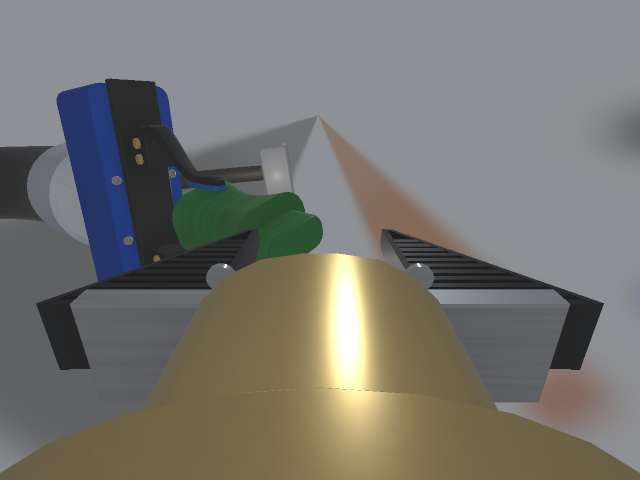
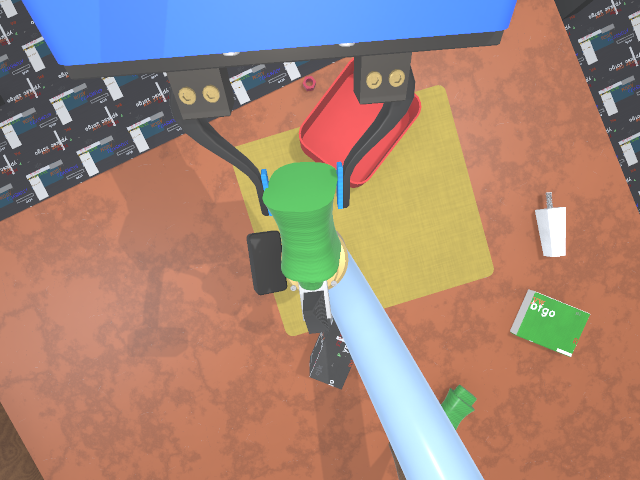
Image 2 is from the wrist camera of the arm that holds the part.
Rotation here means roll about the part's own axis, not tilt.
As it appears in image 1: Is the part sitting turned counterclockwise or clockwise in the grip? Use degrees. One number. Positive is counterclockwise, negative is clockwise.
14
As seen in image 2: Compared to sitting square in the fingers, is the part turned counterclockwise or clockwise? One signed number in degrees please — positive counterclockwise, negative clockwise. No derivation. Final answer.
-14
